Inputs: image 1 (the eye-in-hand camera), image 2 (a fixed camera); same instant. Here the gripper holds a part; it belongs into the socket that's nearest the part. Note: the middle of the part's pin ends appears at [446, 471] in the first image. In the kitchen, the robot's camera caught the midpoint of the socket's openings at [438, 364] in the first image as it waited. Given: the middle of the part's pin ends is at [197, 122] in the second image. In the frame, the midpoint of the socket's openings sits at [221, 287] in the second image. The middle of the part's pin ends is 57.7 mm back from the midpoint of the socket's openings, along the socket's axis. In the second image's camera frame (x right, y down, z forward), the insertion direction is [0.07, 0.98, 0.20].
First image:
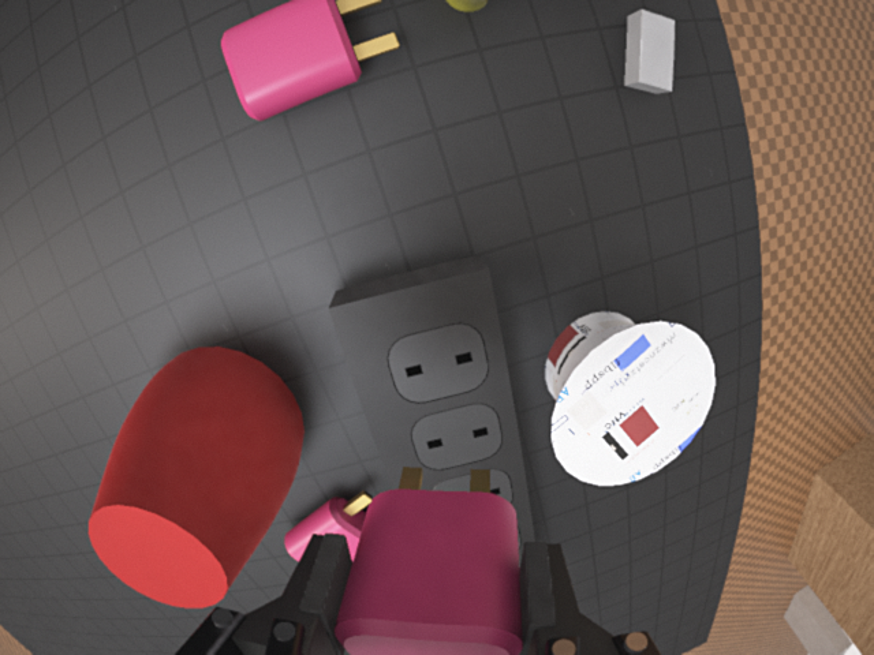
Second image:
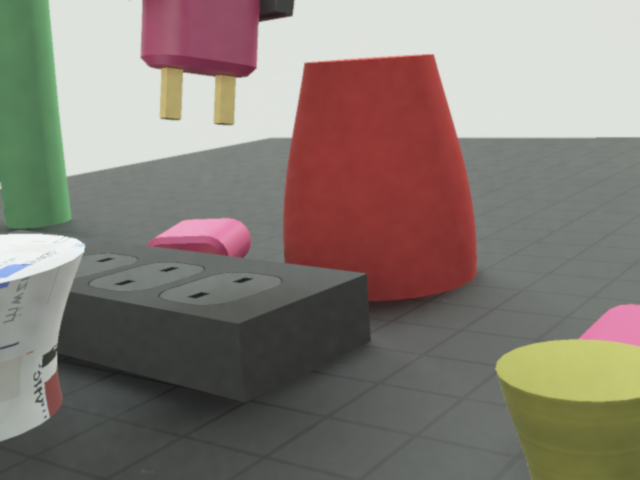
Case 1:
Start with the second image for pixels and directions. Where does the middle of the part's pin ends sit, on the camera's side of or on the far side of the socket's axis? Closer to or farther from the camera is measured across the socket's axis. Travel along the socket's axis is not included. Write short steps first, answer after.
The second image: leading end at [197, 122], socket at [221, 287]
The first image: leading end at [446, 471], socket at [438, 364]
Let g be the gap along the axis, d the offset away from the second image's camera, and s the offset to the right in the second image
s ≈ -2.9 mm
In the second image it looks 58.7 mm out along the axis: 0.97 g + 0.25 d = 58.7
In the first image it looks -5.5 mm across the axis (right is positive): -0.67 d - 0.74 s = -5.5
Solving: g = 57.6 mm, d = 11.4 mm
So: Far side

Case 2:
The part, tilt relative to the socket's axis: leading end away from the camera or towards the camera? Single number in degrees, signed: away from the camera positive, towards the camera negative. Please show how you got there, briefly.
If it were straight, the part would be seen about 86° from end-on
It's seen about 94° from end-on
Its back end leans 94 - 86 = 8° away from the camera, so its leading end points towards the camera
So: -8

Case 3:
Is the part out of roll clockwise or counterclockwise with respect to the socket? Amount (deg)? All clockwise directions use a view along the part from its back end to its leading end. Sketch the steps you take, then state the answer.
Across its leading end, its midline runs from [162, 119] to [231, 125]
Matched to the socket, that would run from [167, 118] to [226, 125]
So it's rolled about 11° clockwise
So: Clockwise, 11°

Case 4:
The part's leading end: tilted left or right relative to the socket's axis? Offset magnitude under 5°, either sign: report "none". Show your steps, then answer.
Leading end at [197, 122]
30 mm back along its center line: [200, 36]
If it were straight, that would be at [189, 35]
The difference has a component of 11.2 px right
At about 2.89 px/mm, that's 11.2 / 2.89 = 3.9 mm
Its back end leans asin(3.9 / 30) = 7° that way, so its leading end points left
So: Left

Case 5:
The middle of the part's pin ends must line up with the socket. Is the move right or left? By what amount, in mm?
Right, 2.9 mm

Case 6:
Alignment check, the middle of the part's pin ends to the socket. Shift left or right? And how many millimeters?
Right, 2.9 mm
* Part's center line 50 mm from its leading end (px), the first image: [432, 601]
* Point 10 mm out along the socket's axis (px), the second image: [218, 260]
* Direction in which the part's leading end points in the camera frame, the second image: [-0.04, 1.00, 0.05]
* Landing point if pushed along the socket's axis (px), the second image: [212, 280]
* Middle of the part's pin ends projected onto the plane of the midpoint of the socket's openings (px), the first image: [431, 388]

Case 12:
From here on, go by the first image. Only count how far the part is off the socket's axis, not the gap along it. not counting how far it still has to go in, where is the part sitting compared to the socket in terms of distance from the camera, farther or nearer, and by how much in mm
farther, 10.6 mm
